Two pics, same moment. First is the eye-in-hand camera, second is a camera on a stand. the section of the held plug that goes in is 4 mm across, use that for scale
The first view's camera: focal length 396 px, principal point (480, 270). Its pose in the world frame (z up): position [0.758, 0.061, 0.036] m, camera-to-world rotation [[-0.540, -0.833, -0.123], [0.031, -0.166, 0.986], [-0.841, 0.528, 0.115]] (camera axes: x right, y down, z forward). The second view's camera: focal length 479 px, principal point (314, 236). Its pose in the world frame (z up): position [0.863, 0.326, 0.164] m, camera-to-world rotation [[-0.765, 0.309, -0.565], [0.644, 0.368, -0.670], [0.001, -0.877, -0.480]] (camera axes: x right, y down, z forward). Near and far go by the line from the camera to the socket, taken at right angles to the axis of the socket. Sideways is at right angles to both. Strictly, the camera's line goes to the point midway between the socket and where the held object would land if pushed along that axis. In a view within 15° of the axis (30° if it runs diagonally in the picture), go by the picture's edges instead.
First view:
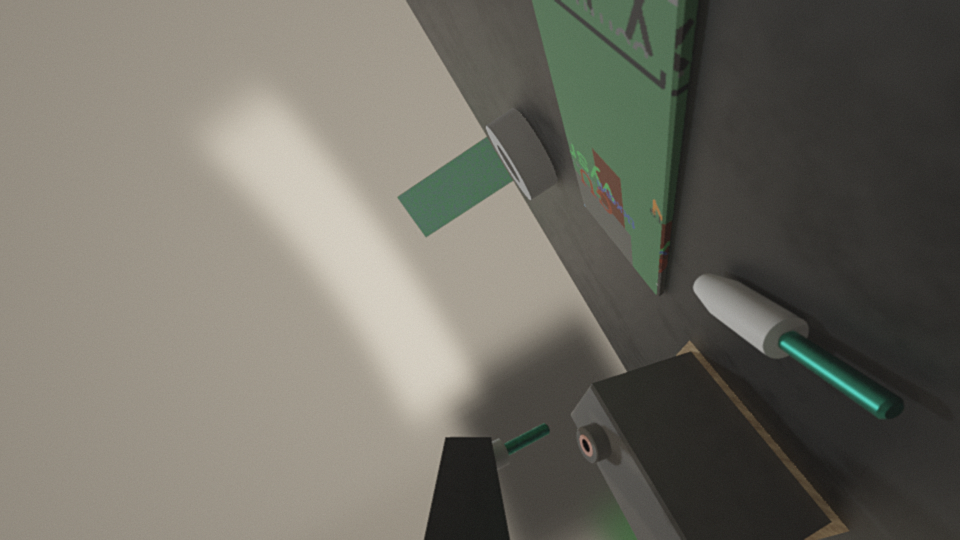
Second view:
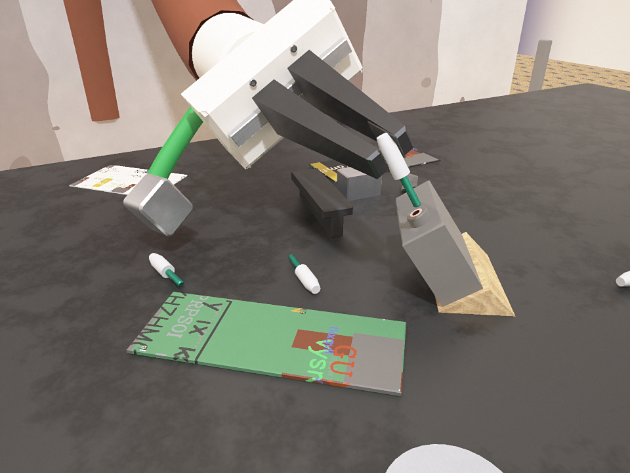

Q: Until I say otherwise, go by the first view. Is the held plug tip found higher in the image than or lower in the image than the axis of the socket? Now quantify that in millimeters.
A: higher, 9.3 mm
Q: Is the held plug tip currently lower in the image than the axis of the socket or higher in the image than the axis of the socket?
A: higher
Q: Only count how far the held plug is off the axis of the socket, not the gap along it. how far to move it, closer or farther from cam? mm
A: closer, 6.6 mm
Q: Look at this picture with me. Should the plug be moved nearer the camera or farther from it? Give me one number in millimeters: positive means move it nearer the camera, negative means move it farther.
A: +6.6 mm
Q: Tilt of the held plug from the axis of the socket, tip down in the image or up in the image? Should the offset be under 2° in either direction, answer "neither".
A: up
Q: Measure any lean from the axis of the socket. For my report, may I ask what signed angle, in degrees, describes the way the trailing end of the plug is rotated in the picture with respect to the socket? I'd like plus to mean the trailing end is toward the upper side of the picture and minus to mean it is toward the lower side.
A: -7°
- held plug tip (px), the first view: (547, 427)
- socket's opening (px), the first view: (586, 445)
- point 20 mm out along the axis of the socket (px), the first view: (533, 465)
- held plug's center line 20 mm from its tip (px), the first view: (498, 453)
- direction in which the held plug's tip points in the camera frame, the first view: [0.89, -0.29, 0.36]
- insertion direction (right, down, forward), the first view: [0.92, -0.17, 0.34]
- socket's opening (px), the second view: (415, 212)
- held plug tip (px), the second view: (417, 205)
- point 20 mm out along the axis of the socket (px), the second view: (397, 183)
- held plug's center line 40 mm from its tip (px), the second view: (382, 136)
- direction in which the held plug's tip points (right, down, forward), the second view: [0.49, 0.82, 0.28]
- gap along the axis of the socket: 8.0 mm
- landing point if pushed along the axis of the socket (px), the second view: (425, 217)
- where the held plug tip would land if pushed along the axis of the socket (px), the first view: (566, 421)
